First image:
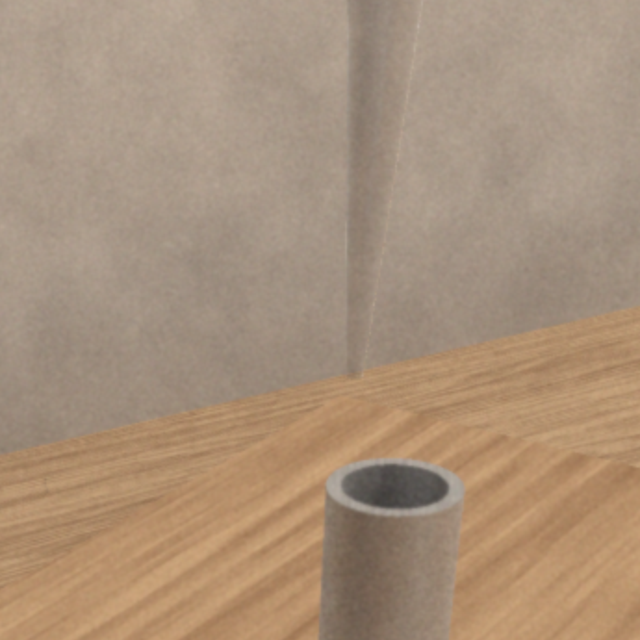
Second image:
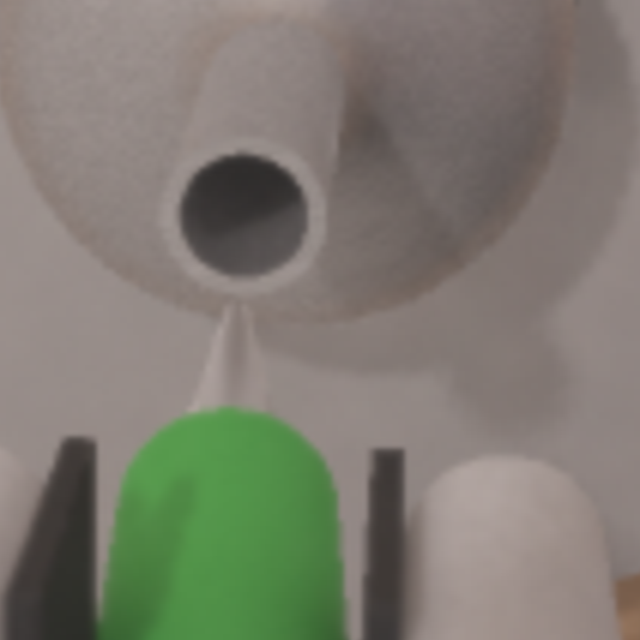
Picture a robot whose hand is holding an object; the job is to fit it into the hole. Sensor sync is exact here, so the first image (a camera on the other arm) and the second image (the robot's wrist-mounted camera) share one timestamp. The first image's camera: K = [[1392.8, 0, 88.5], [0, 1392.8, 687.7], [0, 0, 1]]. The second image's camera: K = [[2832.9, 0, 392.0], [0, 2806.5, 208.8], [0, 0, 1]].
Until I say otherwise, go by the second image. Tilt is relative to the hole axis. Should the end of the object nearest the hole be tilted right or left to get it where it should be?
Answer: right

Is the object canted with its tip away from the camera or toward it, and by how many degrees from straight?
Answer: Tip away from the camera, 3°

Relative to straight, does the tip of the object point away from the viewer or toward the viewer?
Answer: away

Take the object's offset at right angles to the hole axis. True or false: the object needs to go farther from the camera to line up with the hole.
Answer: False
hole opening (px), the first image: (394,486)
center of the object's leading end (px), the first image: (354,375)
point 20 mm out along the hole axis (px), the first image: (412,264)
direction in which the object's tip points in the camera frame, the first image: [0.04, 0.80, 0.60]
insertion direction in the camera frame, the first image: [0.05, 0.84, 0.55]
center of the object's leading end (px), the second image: (236,310)
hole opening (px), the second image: (243,216)
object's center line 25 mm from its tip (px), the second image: (232,409)
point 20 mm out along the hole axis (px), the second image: (224,292)
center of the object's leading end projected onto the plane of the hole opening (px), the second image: (245,272)
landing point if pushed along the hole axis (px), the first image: (348,478)

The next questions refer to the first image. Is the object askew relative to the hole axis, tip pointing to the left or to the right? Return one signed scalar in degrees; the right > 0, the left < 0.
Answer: -1
